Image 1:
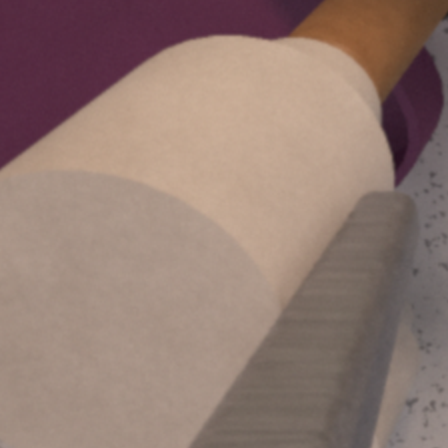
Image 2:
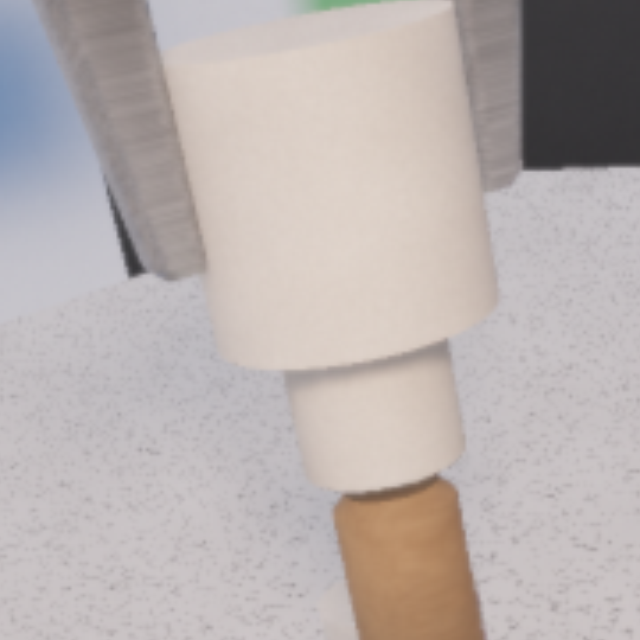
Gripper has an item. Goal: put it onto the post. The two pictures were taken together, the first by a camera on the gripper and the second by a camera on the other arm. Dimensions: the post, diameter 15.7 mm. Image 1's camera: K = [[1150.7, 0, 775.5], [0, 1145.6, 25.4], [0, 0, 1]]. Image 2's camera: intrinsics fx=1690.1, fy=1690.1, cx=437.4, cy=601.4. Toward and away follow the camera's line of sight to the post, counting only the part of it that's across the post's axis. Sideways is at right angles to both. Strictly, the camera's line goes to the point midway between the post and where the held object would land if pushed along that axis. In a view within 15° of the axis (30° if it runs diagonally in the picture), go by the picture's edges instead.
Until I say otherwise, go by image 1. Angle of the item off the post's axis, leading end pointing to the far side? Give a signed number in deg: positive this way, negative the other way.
+3
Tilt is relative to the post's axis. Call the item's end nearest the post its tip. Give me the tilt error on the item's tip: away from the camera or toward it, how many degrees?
Away from the camera, 3°
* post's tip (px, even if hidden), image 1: (314, 95)
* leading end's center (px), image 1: (305, 106)
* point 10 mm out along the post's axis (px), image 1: (284, 130)
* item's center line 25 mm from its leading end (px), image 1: (223, 198)
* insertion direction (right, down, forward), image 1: [0.00, -0.39, 0.92]
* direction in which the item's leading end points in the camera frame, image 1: [-0.01, -0.35, 0.94]
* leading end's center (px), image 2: (385, 460)
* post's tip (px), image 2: (391, 485)
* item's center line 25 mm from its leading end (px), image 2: (346, 258)
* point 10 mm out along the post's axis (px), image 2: (376, 407)
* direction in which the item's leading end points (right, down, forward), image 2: [0.17, 0.89, 0.42]
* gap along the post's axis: 3.3 mm
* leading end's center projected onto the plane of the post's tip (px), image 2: (390, 485)
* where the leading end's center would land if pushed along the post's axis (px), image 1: (315, 96)
